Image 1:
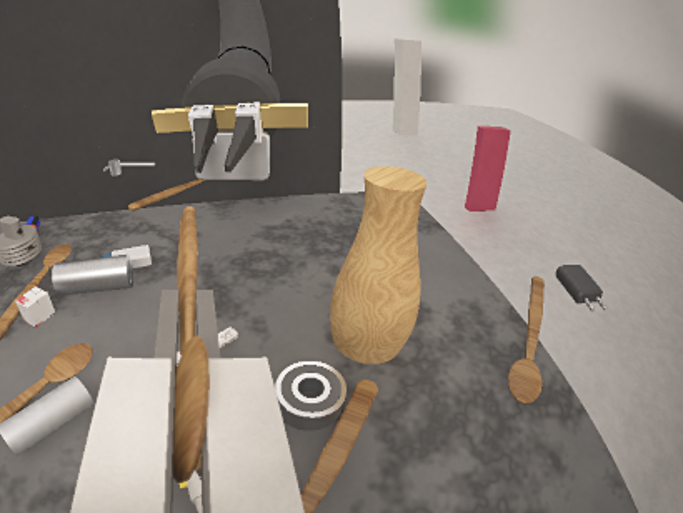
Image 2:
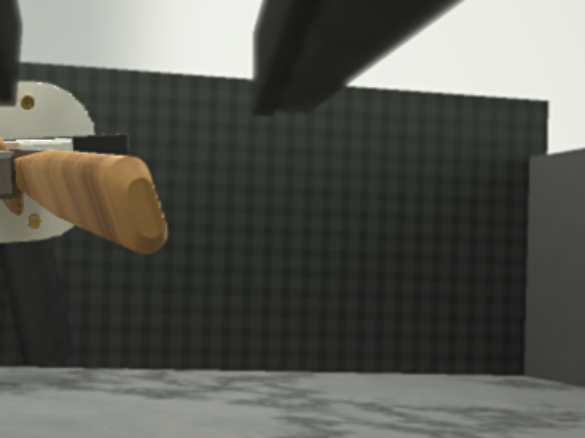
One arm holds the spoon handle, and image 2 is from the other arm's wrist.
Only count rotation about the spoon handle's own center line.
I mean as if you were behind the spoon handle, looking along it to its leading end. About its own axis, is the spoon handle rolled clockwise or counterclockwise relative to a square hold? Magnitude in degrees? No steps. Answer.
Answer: clockwise, 16°

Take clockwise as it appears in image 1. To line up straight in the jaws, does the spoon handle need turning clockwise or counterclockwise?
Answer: counterclockwise

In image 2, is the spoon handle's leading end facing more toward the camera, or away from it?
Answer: toward

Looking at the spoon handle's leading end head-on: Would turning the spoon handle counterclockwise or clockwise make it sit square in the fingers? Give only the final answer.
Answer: clockwise

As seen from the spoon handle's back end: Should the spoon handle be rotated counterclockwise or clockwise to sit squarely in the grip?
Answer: counterclockwise
